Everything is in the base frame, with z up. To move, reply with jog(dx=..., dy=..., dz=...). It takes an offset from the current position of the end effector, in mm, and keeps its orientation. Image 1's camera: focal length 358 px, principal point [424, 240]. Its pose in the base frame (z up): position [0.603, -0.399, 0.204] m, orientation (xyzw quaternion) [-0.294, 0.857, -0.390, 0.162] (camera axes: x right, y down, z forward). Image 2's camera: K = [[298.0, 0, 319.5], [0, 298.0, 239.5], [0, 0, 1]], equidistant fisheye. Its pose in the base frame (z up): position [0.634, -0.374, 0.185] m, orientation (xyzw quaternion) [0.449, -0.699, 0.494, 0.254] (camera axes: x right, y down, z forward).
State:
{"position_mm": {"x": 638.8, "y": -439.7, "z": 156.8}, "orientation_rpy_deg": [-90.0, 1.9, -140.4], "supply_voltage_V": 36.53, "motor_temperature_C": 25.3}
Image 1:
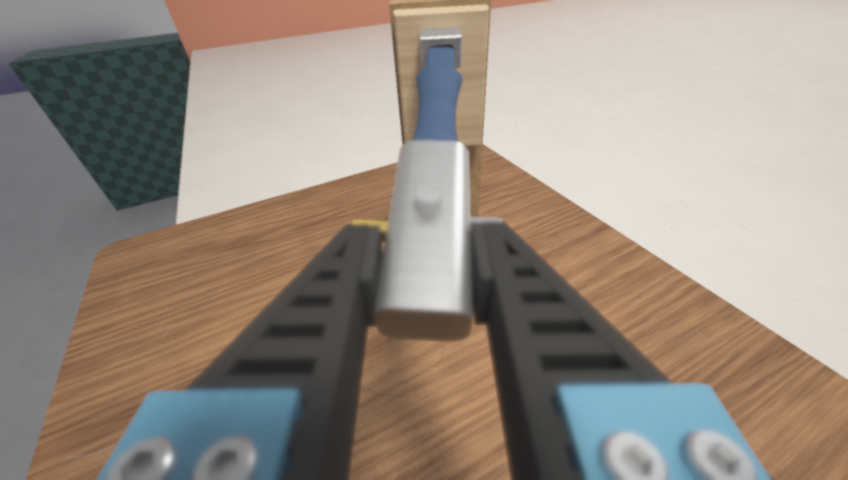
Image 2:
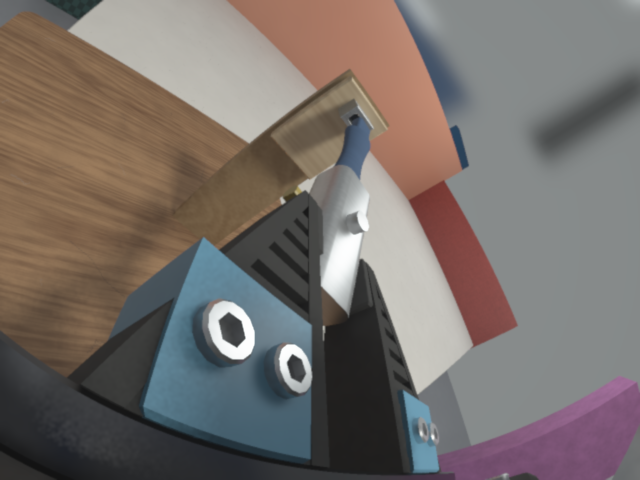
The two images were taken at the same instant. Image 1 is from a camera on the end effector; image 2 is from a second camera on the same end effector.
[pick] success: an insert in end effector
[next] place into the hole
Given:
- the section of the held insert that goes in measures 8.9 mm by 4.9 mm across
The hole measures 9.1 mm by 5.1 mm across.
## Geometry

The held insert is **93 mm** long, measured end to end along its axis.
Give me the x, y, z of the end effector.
{"x": 638.8, "y": -439.7, "z": 156.8}

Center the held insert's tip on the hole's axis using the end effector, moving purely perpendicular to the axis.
jog(dx=-0.3, dy=-0.3, dz=-1.4)
